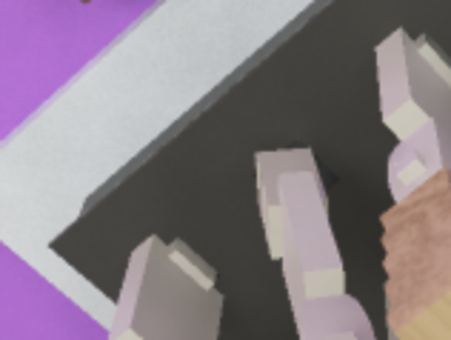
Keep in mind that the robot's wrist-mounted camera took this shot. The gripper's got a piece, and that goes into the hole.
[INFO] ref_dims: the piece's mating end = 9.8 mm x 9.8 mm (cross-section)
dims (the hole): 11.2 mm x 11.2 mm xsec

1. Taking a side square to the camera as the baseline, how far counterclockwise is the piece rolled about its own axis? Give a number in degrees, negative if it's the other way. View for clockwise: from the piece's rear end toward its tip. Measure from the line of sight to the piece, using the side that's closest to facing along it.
-11
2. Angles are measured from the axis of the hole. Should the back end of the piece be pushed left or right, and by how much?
Left, 9°
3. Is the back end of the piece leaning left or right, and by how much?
Right, 9°
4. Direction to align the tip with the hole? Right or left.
Right
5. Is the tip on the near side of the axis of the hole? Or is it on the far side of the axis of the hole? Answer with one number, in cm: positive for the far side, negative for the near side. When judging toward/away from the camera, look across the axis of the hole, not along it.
-0.15
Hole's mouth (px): (296, 177)
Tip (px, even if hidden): (283, 173)
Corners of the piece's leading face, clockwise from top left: (256, 152), (308, 147), (310, 194), (259, 199)
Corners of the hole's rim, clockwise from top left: (252, 175), (297, 137), (339, 179), (294, 216)
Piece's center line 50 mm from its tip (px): (325, 320)
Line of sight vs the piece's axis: 27°
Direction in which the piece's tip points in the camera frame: [-0.22, -0.45, 0.86]
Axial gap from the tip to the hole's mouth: 0.18 cm
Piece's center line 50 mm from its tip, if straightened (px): (272, 322)
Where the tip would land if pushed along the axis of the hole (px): (284, 169)
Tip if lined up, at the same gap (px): (296, 181)
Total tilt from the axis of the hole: 9°
